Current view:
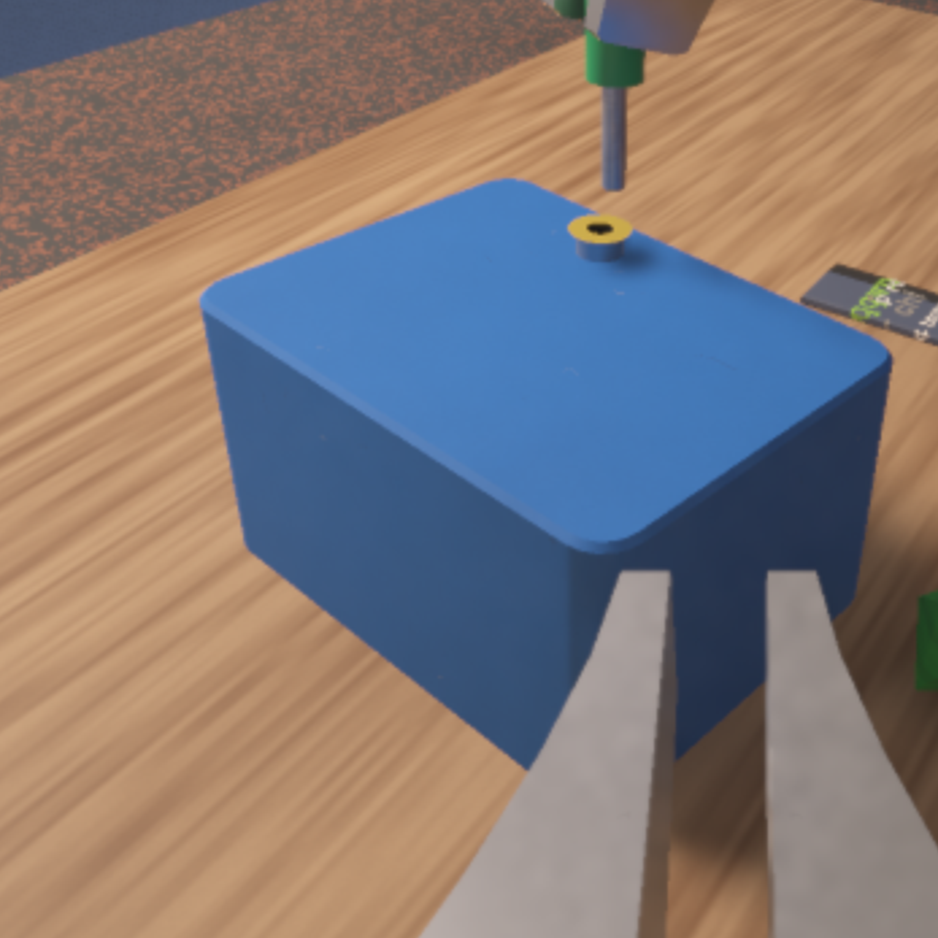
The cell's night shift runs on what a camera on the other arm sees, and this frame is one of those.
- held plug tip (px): (613, 189)
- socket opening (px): (600, 228)
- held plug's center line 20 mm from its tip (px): (615, 66)
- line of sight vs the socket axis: 63°
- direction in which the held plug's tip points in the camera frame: [-0.06, 0.87, 0.48]

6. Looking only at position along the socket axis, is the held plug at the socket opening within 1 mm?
no
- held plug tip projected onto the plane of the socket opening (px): (613, 225)
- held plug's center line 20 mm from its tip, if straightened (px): (615, 69)

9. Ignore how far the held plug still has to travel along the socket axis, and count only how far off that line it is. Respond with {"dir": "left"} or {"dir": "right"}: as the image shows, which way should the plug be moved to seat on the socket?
{"dir": "left"}

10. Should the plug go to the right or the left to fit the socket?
It should go to the left.

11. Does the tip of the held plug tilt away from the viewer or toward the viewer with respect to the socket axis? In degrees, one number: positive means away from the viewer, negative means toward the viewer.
-4

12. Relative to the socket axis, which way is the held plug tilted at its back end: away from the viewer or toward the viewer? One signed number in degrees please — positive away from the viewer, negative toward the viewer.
4

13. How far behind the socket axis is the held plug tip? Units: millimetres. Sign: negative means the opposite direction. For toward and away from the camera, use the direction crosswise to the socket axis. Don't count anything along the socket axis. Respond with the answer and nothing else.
1.2
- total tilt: 4°
